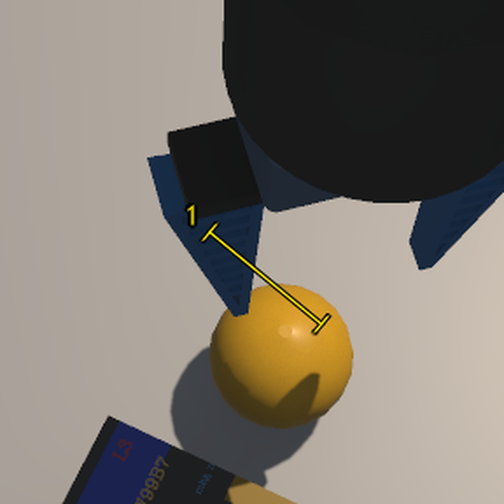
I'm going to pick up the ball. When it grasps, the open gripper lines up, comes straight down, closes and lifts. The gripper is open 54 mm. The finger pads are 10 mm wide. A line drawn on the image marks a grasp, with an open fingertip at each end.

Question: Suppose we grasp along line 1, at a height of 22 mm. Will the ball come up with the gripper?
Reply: No.
